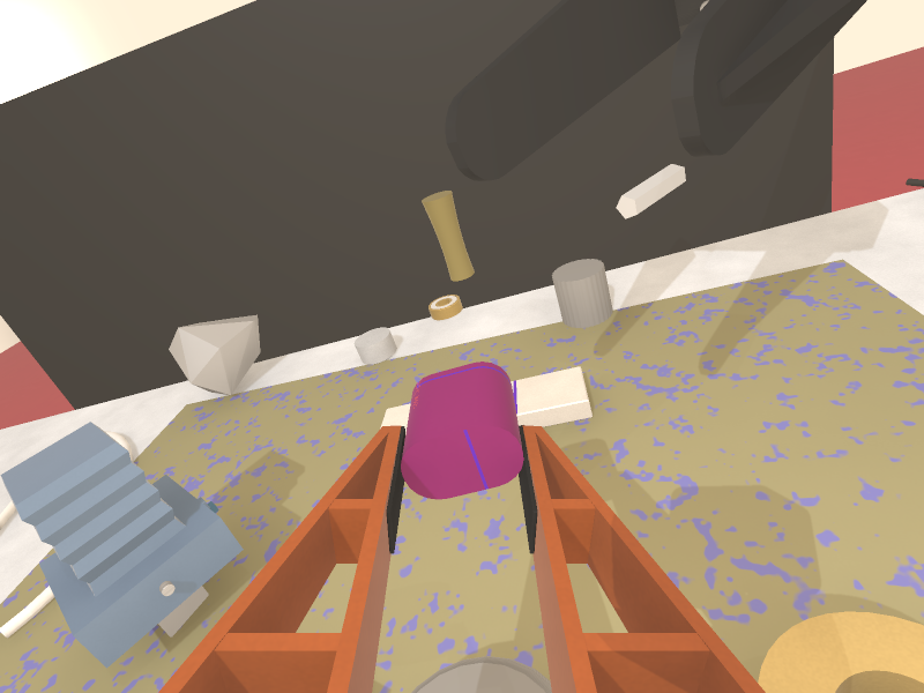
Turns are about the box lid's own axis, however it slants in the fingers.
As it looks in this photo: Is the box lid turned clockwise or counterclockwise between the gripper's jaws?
counterclockwise
